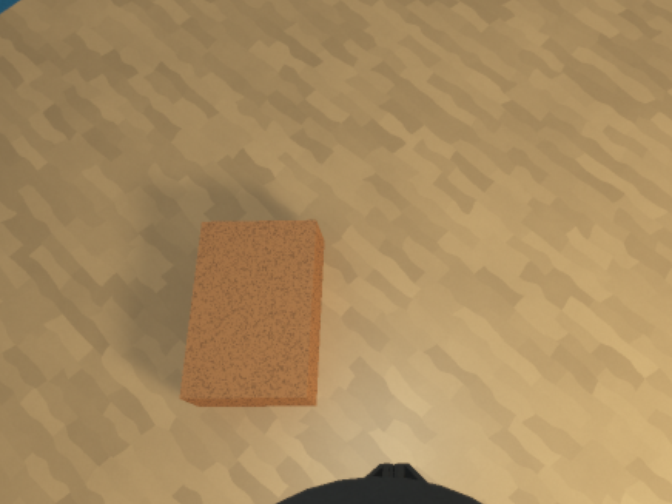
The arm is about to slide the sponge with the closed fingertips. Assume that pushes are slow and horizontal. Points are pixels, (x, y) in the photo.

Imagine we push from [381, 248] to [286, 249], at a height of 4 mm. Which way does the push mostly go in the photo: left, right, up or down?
left

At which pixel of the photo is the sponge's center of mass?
[258, 312]

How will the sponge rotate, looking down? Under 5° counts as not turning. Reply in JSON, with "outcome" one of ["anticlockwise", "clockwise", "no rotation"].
{"outcome": "anticlockwise"}
